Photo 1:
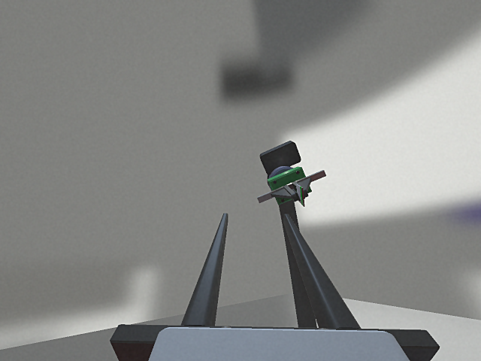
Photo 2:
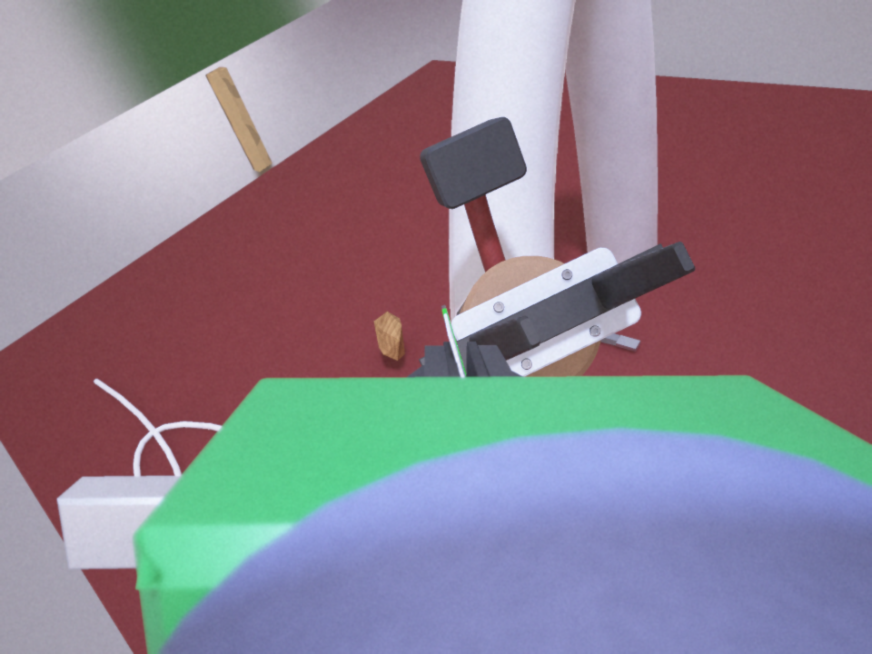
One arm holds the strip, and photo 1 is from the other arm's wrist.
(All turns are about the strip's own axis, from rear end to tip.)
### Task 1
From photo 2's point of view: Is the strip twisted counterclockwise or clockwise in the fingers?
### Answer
counterclockwise

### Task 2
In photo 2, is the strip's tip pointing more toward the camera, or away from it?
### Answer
away
